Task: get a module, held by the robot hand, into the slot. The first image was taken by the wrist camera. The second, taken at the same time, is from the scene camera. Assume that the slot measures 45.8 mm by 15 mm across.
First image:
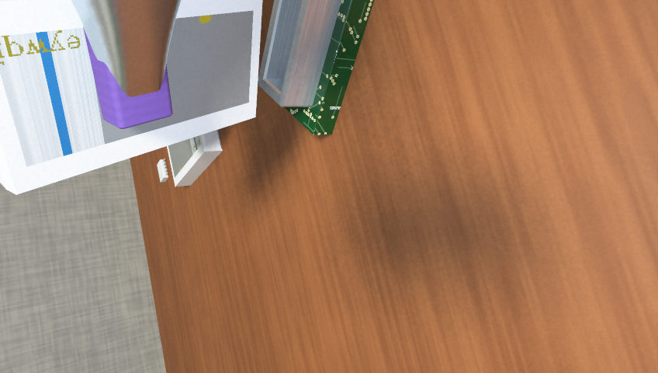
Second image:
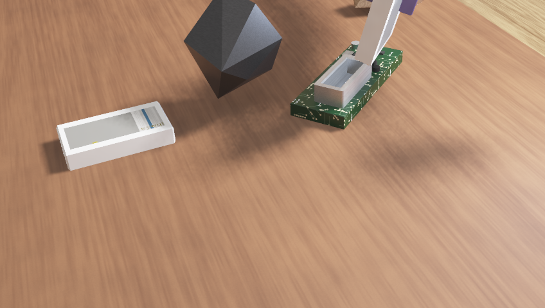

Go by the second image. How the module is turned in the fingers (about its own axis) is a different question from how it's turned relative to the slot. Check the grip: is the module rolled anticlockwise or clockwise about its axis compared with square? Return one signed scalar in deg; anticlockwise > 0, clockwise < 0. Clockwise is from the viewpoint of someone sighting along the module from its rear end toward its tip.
-7

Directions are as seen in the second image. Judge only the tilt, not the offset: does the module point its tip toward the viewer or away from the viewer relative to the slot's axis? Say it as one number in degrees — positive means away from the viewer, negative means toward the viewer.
13

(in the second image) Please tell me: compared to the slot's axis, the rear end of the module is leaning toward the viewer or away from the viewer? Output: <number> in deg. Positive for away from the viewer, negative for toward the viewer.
-13

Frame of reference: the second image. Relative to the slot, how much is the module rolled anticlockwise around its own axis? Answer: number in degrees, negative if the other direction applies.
3

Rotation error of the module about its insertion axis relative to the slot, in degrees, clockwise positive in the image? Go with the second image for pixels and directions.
-3

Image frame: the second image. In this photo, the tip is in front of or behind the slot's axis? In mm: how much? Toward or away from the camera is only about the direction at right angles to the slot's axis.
10.3 mm in front
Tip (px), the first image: [249, 51]
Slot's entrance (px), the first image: [283, 33]
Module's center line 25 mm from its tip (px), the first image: [187, 62]
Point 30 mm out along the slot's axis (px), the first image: [214, 24]
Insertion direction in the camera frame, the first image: [0.81, -0.10, 0.58]
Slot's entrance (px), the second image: [343, 71]
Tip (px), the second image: [372, 47]
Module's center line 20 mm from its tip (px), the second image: [380, 26]
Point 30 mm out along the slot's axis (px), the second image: [344, 36]
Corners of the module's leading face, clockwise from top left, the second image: [376, 30], [389, 35], [369, 65], [356, 59]
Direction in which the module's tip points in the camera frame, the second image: [-0.15, 0.64, 0.76]
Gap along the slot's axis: 26.6 mm
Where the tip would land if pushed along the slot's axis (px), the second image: [371, 78]
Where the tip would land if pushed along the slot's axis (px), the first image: [312, 56]
